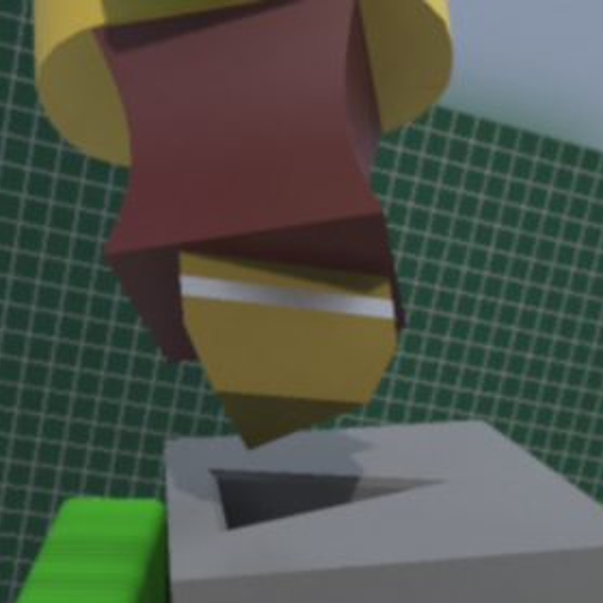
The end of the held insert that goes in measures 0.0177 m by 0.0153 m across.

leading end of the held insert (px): [277, 416]
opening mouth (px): [293, 491]
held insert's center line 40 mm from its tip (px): [240, 5]
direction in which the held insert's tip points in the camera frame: [0.11, 0.95, -0.30]

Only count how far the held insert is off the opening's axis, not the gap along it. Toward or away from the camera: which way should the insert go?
Away from the camera

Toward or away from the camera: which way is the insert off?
Toward the camera

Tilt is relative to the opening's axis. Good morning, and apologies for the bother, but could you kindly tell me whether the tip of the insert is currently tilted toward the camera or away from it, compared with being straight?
Toward

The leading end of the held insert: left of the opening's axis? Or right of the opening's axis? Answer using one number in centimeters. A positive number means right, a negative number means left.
-0.10

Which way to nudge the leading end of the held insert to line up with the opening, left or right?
right

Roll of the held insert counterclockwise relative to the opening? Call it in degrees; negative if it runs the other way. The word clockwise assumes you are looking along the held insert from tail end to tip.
-13.2

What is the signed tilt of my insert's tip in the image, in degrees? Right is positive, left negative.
1.9°

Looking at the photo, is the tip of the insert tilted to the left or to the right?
To the right.
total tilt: 33.3 deg
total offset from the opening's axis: 0.77 cm
